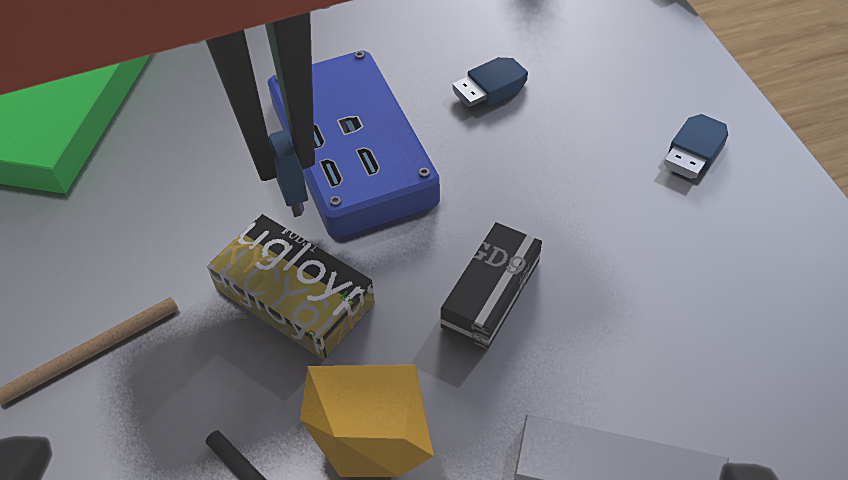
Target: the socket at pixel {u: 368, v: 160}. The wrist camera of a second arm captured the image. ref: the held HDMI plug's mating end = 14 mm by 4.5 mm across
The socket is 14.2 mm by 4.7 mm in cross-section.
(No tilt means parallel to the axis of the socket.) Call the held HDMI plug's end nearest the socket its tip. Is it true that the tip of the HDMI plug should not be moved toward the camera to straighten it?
No
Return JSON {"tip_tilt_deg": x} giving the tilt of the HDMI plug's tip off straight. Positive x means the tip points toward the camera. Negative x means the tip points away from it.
{"tip_tilt_deg": -3}
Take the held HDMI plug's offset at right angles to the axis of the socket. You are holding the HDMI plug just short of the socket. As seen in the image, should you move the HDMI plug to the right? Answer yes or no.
Yes
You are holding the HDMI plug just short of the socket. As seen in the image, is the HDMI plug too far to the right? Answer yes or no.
No
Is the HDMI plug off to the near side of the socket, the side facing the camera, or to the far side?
near
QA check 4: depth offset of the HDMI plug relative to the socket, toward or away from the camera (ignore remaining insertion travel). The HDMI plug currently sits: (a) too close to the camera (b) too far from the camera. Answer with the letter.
a
